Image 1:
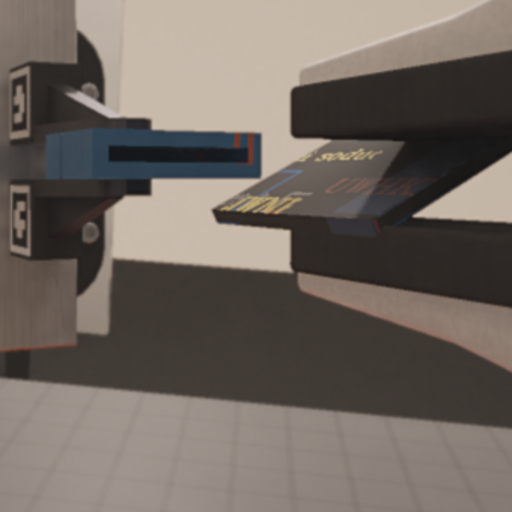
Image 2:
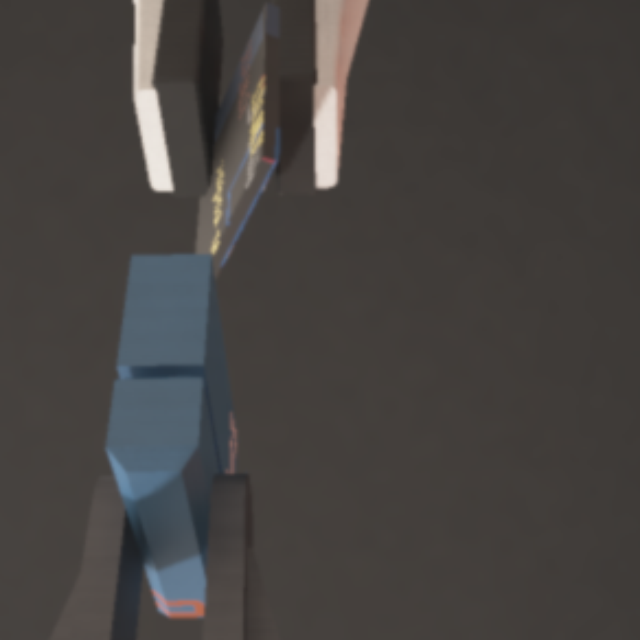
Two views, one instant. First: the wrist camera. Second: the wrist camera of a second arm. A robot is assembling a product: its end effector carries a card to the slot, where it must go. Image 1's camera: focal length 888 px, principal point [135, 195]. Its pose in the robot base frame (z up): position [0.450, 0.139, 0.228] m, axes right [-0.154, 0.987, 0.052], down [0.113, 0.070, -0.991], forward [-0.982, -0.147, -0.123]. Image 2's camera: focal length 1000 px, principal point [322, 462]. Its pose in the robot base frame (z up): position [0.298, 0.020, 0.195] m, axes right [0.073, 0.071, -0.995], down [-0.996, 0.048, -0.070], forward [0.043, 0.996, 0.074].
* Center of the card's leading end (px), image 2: [232, 231]
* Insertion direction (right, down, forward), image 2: [0.02, 0.82, -0.58]
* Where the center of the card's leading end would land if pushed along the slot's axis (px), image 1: [200, 176]
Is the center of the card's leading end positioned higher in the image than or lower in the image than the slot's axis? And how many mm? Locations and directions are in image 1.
3.5 mm lower
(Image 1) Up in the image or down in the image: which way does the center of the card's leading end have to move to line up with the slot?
Up
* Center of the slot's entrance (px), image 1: [180, 154]
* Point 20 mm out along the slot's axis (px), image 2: [200, 230]
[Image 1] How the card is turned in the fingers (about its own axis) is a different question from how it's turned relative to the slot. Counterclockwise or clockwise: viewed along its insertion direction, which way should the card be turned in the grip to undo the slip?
It should be turned clockwise in the grip.
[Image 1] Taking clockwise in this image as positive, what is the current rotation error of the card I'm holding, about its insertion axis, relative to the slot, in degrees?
-26.1°
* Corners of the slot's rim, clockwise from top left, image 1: [108, 145], [248, 147], [248, 163], [108, 161]
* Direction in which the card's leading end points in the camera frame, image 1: [-0.41, -0.02, 0.91]
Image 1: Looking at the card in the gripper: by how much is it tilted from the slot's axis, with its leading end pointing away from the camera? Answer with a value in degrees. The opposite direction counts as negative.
0.0
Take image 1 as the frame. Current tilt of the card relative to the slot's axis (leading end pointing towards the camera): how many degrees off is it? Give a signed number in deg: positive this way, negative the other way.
0.0
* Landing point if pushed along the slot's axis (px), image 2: [225, 378]
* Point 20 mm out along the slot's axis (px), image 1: [247, 150]
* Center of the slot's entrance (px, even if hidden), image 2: [190, 357]
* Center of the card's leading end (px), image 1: [284, 175]
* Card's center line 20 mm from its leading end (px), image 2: [237, 130]
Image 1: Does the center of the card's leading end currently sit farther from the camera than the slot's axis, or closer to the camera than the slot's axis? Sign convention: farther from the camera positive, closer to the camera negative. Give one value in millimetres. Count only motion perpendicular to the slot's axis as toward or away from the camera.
3.4
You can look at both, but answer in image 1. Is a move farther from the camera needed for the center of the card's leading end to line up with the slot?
No
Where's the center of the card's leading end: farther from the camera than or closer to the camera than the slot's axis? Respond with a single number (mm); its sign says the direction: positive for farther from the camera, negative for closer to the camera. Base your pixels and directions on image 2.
3.0
